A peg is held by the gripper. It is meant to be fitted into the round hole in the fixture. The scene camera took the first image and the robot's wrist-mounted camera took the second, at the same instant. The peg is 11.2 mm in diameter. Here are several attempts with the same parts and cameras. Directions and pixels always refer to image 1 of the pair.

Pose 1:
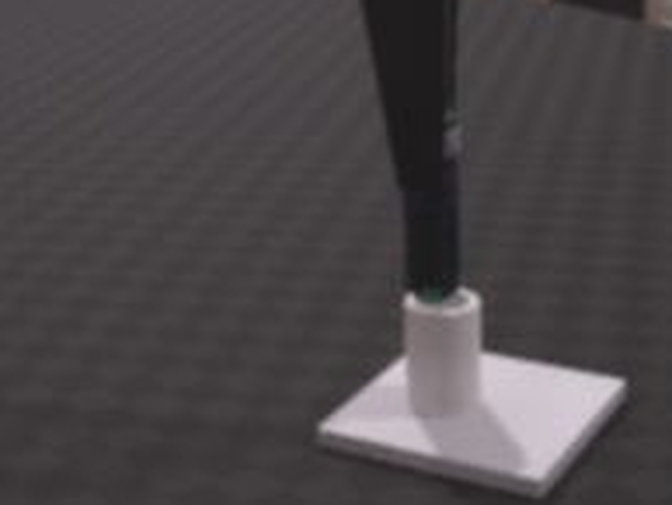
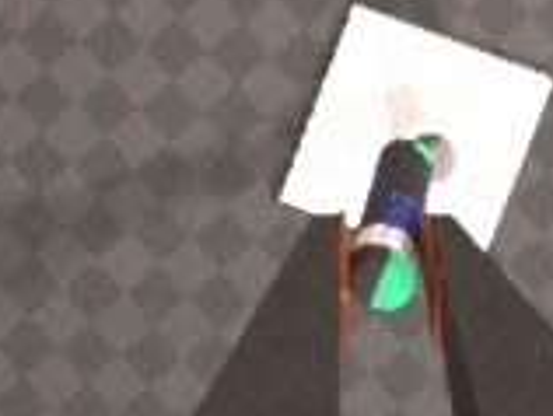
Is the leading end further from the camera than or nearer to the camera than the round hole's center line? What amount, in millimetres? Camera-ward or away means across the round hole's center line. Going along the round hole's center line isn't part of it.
nearer, 5.1 mm
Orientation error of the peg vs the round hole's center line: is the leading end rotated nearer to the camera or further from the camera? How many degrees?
further, 11°
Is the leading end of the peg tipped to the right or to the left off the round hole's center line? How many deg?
0°
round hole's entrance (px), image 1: (442, 300)
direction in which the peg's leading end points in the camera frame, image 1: [0.05, 0.95, 0.30]

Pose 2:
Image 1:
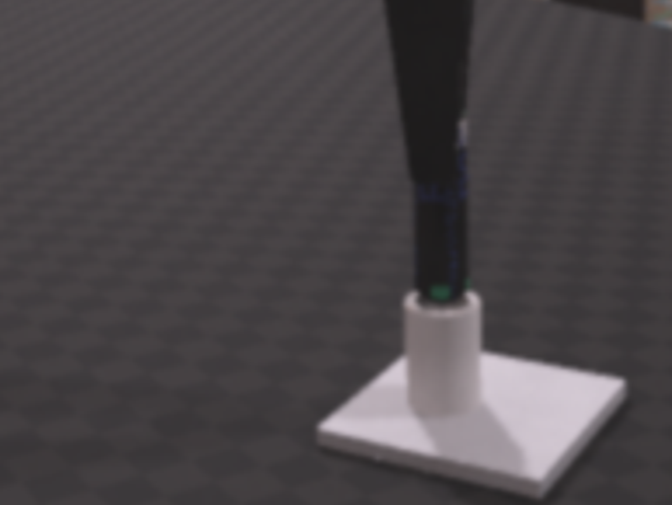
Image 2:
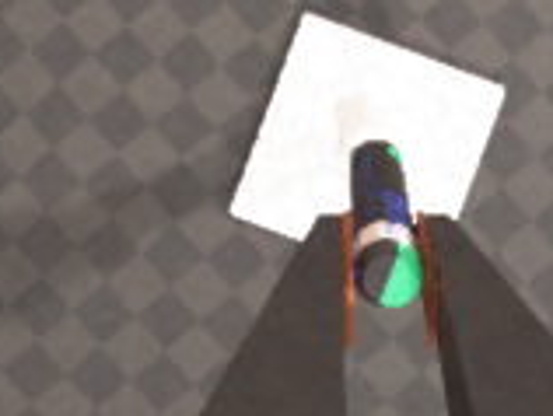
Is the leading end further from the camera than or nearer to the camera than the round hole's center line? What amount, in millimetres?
0.0 mm
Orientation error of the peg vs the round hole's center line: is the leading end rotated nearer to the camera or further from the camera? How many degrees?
0°
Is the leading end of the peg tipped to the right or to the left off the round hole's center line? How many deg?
0°
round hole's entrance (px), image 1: (442, 300)
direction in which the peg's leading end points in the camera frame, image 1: [0.03, 0.99, 0.12]

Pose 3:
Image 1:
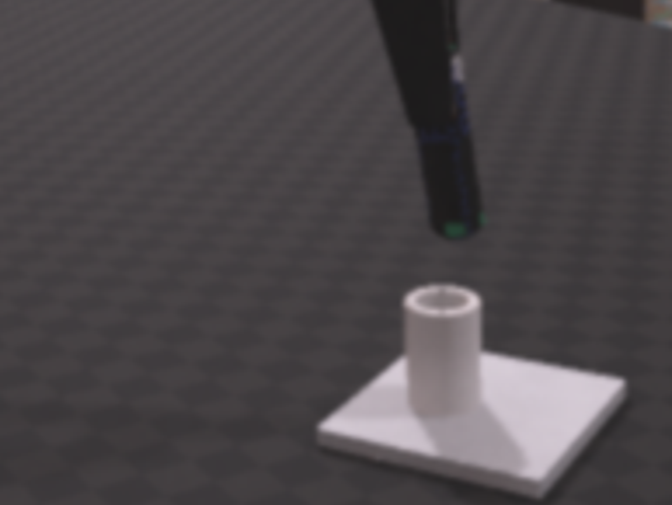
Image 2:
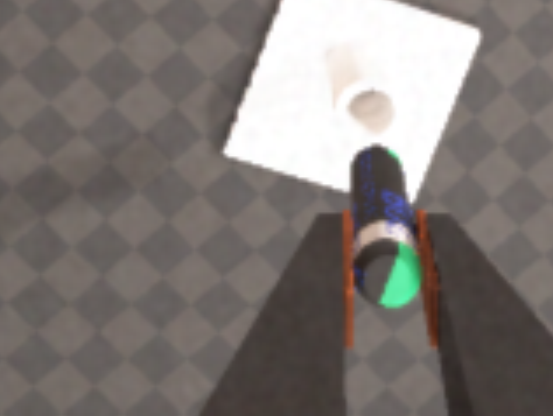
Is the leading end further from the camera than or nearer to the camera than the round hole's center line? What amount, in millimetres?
nearer, 1.2 mm
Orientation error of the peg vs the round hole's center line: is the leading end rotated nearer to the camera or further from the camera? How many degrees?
further, 5°
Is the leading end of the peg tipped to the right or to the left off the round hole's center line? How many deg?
right, 7°
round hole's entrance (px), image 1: (442, 300)
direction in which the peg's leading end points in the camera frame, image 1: [0.17, 0.97, 0.20]

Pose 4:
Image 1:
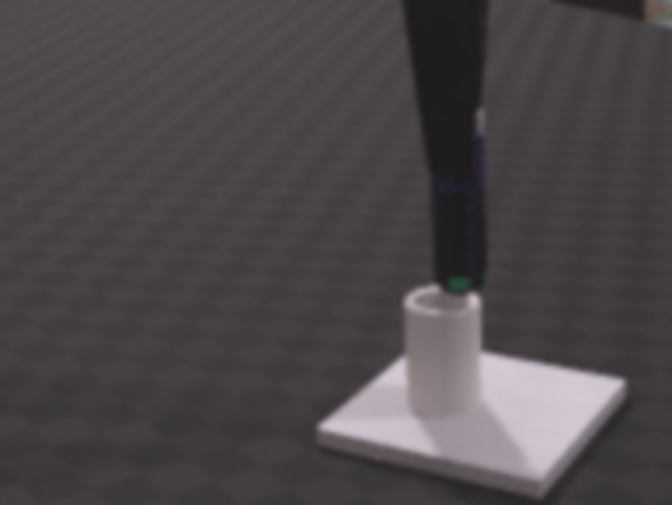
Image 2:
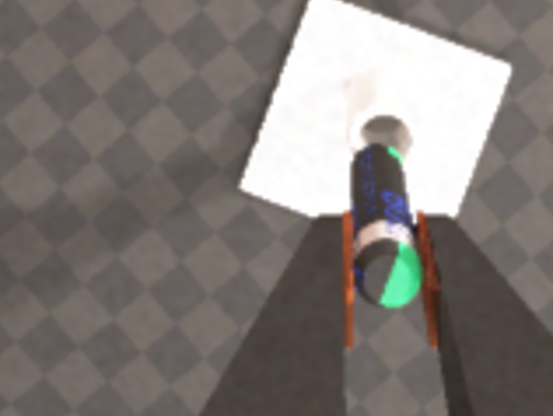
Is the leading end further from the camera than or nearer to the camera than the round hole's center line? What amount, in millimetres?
nearer, 2.2 mm
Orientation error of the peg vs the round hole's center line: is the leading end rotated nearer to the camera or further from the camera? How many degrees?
0°
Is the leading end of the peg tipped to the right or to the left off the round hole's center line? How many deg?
right, 1°
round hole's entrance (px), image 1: (442, 300)
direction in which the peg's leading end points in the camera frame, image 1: [0.04, 0.99, 0.12]

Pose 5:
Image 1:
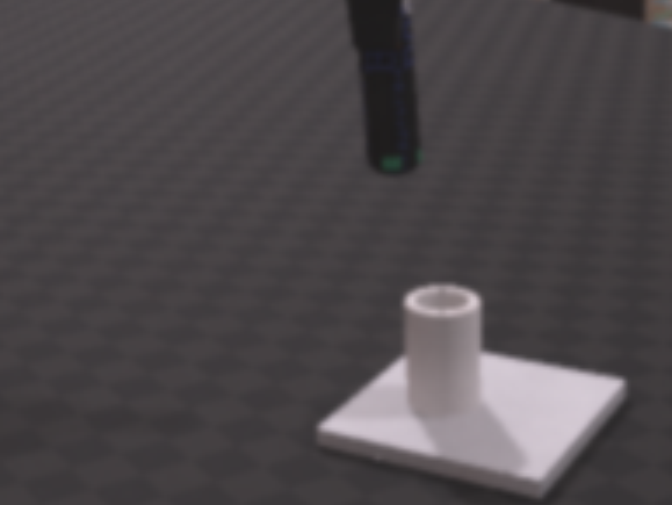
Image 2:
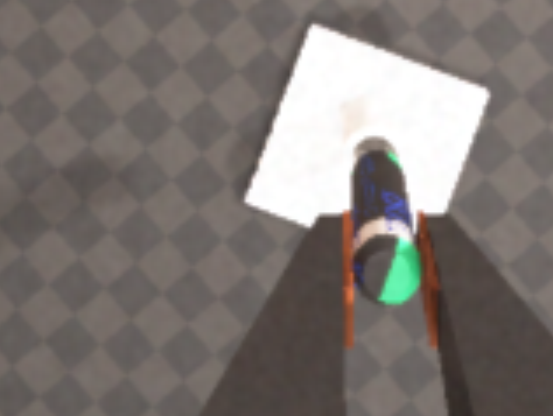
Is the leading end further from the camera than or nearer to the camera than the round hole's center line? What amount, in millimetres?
further, 0.3 mm
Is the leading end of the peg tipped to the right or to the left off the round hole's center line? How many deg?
right, 3°
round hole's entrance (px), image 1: (442, 300)
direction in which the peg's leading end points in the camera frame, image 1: [0.09, 0.99, 0.12]

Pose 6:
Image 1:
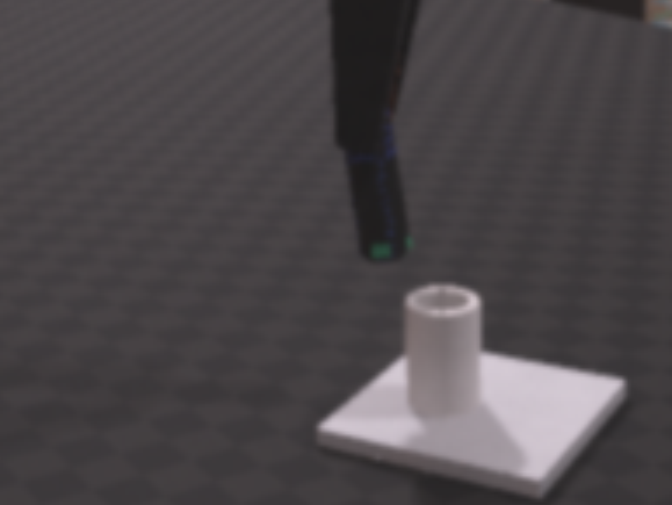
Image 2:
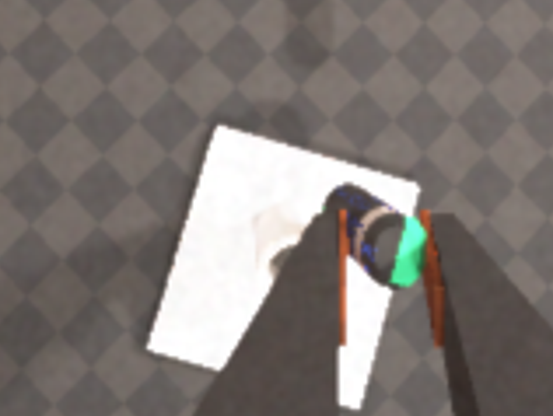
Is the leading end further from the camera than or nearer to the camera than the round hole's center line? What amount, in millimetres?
further, 12.1 mm
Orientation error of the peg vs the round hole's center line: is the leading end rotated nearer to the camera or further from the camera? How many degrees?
nearer, 7°
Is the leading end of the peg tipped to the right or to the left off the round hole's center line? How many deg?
right, 8°
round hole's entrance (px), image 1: (442, 300)
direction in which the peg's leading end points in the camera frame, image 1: [0.16, 0.99, -0.02]
